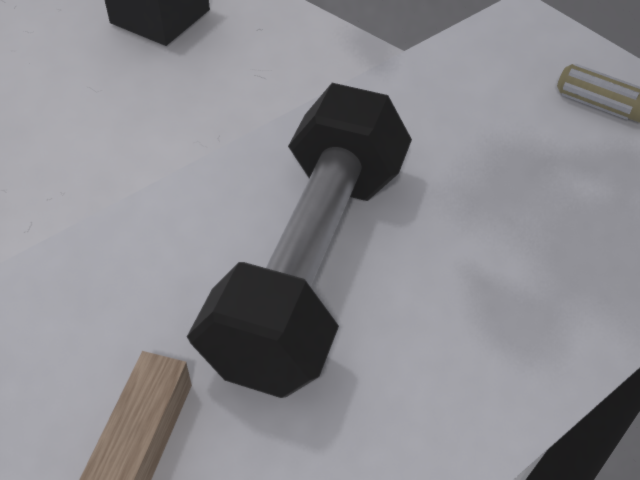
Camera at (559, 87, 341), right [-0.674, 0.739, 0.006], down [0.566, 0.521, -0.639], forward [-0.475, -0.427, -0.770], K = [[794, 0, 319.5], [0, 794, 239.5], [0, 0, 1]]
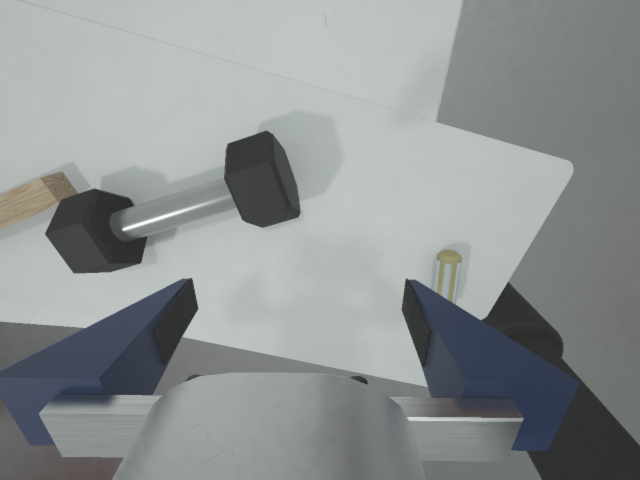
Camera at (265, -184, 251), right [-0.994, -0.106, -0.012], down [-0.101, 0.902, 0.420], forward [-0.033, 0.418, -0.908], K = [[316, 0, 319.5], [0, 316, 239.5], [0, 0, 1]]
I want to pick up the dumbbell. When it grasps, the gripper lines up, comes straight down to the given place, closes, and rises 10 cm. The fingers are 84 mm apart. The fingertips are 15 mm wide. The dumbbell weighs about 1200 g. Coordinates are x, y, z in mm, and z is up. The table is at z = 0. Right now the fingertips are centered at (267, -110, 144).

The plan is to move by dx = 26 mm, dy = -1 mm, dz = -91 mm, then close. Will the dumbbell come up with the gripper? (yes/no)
no

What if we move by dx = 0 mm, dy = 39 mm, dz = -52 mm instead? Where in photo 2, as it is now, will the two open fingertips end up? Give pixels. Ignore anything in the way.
(231, 297) and (369, 298)

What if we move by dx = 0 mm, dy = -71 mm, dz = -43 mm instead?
(222, 102) and (416, 102)

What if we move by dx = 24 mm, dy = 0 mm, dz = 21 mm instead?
(103, 321) and (348, 323)

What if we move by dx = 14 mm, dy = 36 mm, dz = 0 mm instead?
(168, 356) and (354, 357)

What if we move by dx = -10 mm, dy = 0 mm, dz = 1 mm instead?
(219, 297) and (428, 298)

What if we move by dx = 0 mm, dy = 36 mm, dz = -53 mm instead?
(231, 292) and (370, 292)

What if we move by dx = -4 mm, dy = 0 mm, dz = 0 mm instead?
(205, 294) and (412, 295)
